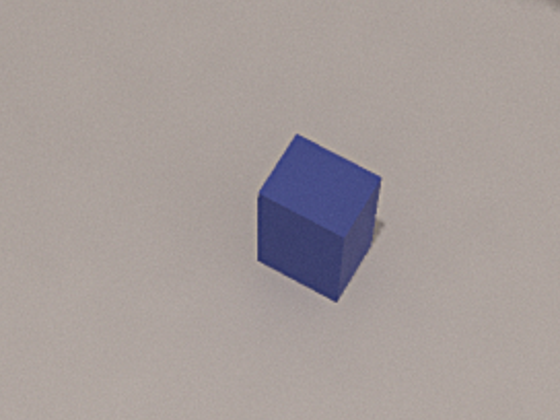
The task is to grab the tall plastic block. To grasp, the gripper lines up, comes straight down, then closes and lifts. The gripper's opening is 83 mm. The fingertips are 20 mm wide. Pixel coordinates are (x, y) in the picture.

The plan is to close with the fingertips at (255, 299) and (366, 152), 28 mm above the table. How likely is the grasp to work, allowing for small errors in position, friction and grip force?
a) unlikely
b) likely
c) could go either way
b
